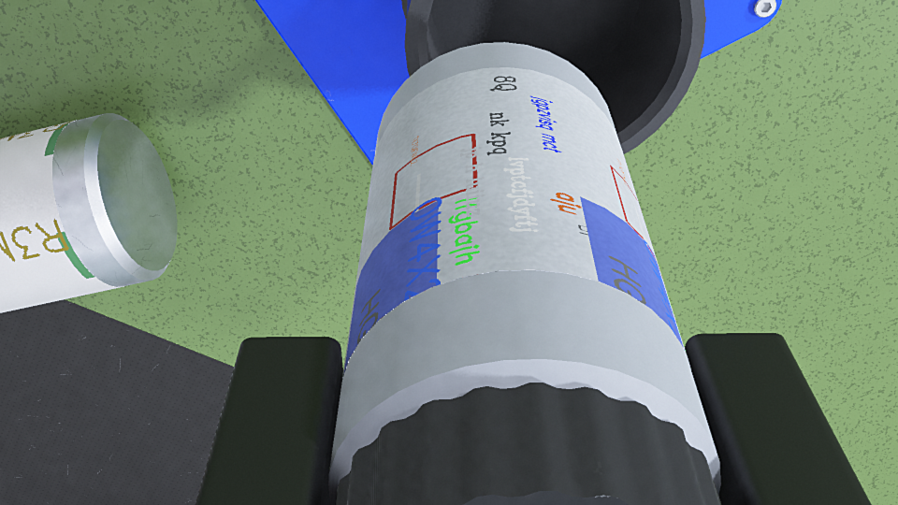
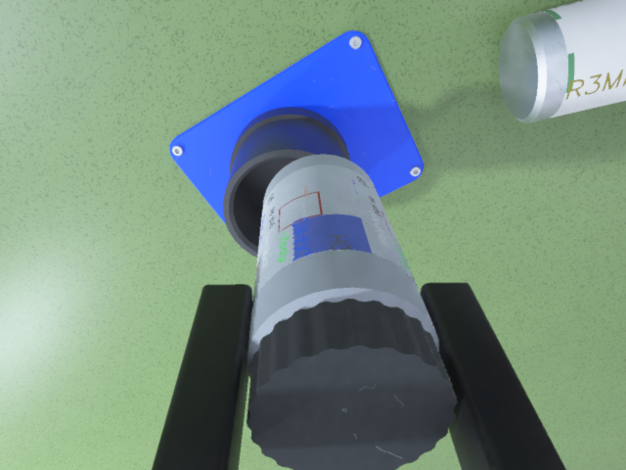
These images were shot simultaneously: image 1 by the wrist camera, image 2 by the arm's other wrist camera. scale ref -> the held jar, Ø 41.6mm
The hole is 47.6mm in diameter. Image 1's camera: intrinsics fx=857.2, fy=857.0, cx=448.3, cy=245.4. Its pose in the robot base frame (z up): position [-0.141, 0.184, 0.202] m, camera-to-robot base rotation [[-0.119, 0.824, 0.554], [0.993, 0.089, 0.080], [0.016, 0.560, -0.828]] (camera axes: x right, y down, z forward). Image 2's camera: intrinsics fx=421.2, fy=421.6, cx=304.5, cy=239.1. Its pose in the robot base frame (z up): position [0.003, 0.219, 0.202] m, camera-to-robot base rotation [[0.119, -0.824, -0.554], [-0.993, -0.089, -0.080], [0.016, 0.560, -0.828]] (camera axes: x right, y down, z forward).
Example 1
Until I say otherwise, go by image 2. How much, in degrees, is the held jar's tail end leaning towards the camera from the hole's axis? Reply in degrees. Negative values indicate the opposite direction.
2
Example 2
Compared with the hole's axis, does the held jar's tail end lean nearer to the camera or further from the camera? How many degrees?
2° nearer
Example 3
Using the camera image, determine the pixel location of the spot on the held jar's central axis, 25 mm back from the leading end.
(325, 242)
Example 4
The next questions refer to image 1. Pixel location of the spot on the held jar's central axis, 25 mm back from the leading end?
(501, 231)
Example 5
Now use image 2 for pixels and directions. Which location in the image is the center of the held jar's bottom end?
(320, 206)
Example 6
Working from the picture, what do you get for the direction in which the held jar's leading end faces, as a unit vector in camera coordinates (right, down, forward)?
[-0.04, -0.52, 0.85]
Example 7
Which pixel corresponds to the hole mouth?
(289, 212)
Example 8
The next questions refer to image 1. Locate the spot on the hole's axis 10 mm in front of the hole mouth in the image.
(561, 65)
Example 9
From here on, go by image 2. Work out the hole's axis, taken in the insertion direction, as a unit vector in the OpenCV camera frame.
[-0.02, -0.56, 0.83]
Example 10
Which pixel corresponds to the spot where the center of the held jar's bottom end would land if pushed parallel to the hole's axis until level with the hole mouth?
(318, 185)
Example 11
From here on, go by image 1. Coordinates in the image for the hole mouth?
(554, 45)
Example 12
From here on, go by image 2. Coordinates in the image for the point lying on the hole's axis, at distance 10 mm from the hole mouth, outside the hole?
(289, 225)
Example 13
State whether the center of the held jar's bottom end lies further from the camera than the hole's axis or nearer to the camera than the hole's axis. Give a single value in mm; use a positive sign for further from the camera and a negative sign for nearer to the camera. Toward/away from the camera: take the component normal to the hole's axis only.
-12.2
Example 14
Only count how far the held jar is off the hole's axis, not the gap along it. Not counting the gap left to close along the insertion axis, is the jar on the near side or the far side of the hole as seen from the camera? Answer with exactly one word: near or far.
near
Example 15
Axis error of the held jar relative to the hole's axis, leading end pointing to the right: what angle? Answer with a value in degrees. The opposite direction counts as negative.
-1
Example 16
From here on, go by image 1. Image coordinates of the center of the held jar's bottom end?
(495, 148)
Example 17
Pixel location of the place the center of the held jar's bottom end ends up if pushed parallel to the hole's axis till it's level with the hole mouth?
(489, 107)
